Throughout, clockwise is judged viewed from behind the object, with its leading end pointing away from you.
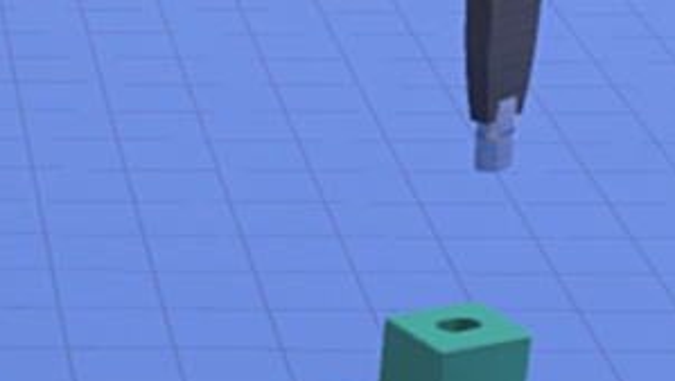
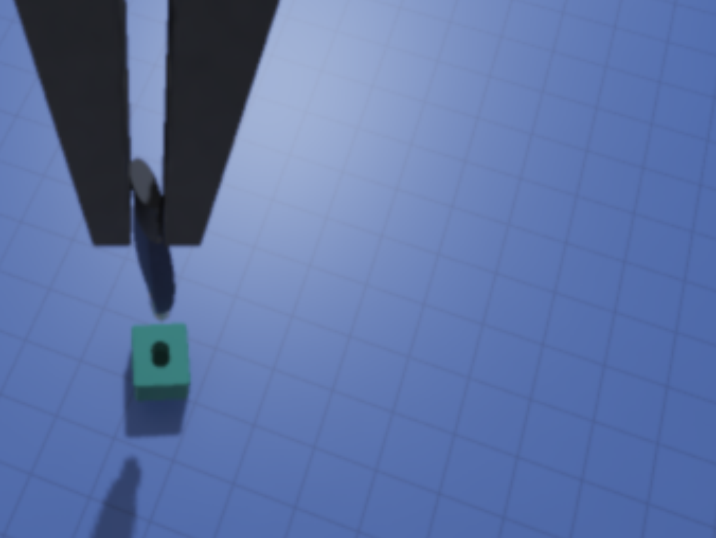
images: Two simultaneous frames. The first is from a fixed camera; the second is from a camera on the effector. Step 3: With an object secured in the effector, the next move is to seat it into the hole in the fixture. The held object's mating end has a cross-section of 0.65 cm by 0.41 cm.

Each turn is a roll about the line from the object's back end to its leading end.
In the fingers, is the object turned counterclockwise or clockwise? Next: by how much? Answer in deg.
Counterclockwise, 20 degrees

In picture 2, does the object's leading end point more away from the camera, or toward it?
Away
